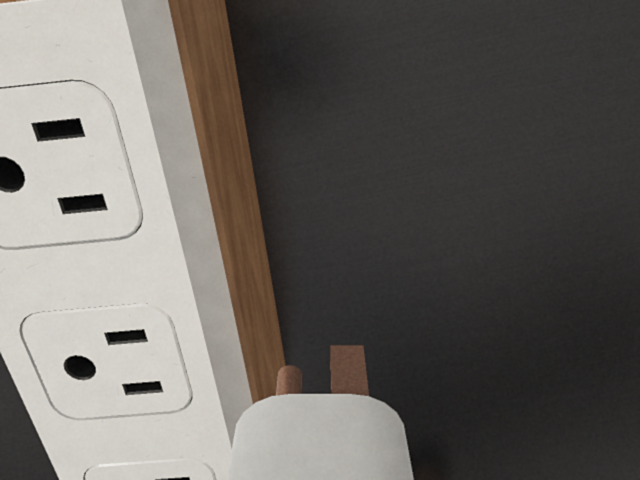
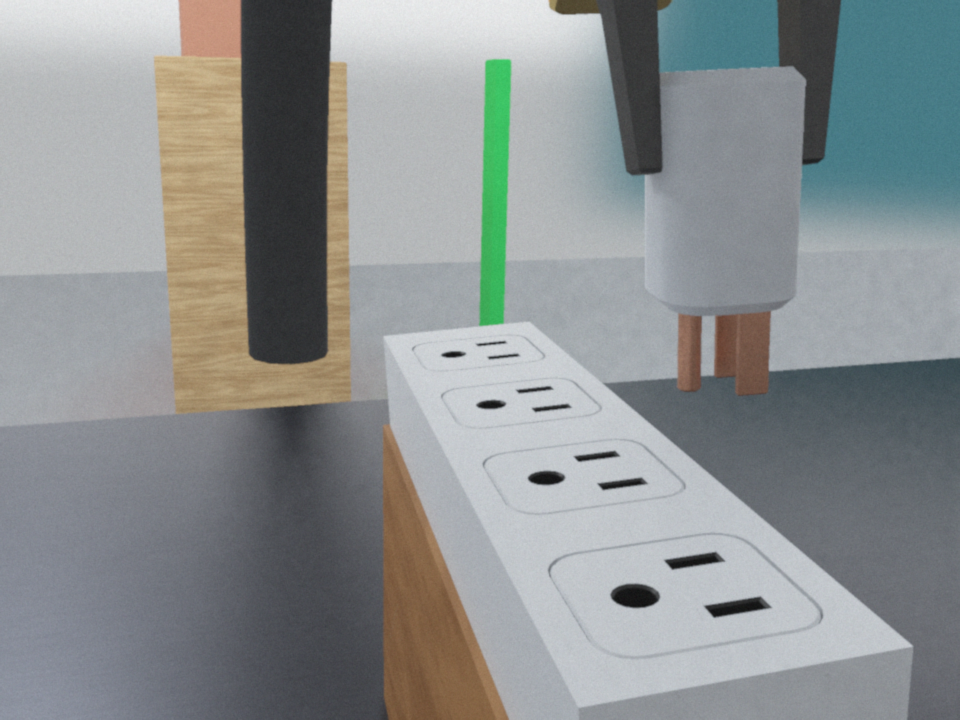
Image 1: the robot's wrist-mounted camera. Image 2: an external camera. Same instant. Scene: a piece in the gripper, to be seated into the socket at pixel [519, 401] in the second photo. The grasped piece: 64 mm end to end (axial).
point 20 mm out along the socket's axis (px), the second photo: (515, 306)
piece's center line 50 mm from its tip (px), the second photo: (721, 142)
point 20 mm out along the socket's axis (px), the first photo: (67, 446)
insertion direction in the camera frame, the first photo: [0.00, -0.45, 0.89]
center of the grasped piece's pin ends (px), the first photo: (319, 373)
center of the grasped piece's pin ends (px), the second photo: (716, 387)
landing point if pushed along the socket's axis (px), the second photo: (716, 387)
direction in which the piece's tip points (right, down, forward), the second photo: [0.05, 0.96, 0.28]
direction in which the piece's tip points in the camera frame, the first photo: [0.00, -0.45, 0.89]
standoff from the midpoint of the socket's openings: 0.2 mm

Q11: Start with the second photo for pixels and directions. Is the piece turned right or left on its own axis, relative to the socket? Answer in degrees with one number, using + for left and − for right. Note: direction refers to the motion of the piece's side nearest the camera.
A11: 6

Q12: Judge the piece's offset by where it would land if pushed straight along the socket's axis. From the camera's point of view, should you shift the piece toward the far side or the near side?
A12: The near side

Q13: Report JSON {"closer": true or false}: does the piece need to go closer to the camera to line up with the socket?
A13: {"closer": true}
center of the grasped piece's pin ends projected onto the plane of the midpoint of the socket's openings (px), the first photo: (319, 372)
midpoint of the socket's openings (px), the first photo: (109, 365)
